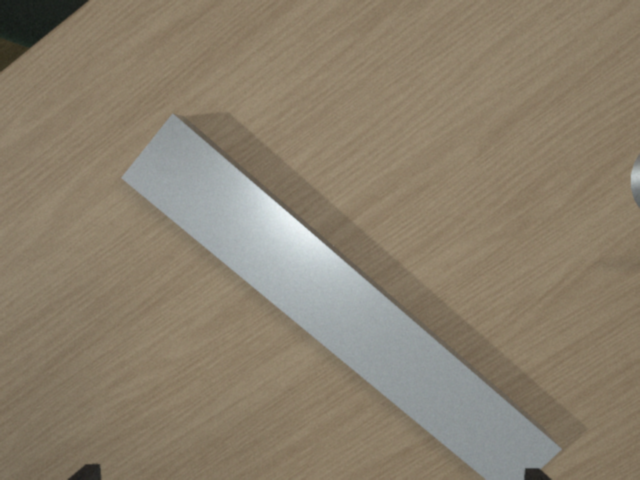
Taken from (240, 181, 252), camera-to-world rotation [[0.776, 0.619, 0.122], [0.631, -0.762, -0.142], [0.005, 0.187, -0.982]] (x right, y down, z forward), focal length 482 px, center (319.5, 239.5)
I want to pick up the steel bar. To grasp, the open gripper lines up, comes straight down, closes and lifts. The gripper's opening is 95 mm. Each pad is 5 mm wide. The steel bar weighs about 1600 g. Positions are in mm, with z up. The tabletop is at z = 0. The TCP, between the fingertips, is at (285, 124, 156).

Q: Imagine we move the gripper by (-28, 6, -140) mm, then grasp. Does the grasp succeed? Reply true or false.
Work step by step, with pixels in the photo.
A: Open fingertips: (185, 249) and (375, 251)
Their height above the table: 16 mm
Way in: clear.
The fingers overlap it by 3 mm from their tips.
They meet a corner or a slope.
That's too steep for friction to hold.
Answer: false
